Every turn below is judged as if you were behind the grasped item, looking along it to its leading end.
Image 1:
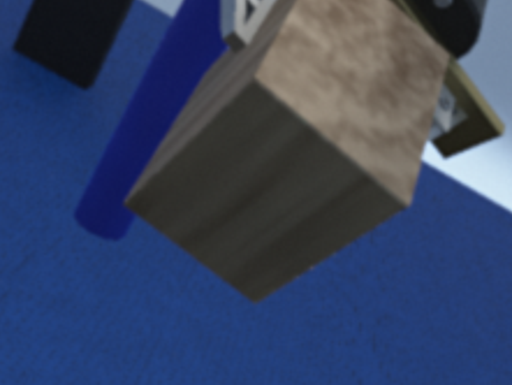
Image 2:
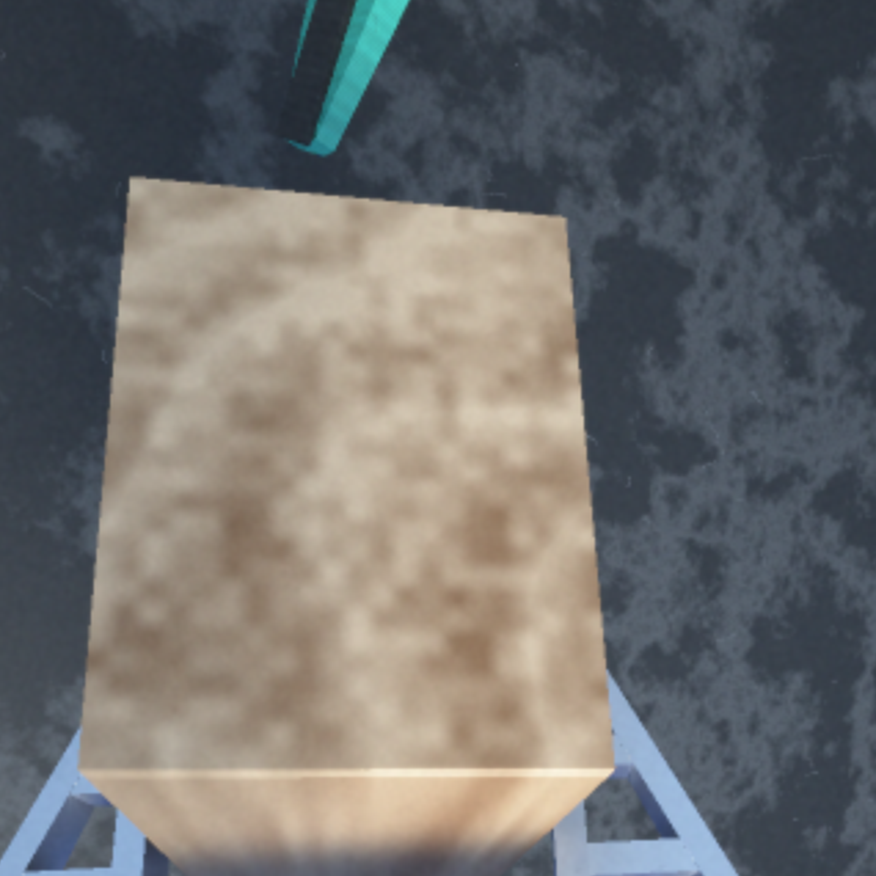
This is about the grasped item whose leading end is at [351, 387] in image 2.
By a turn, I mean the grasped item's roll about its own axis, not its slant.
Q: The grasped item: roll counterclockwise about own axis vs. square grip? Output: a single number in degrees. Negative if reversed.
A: -11
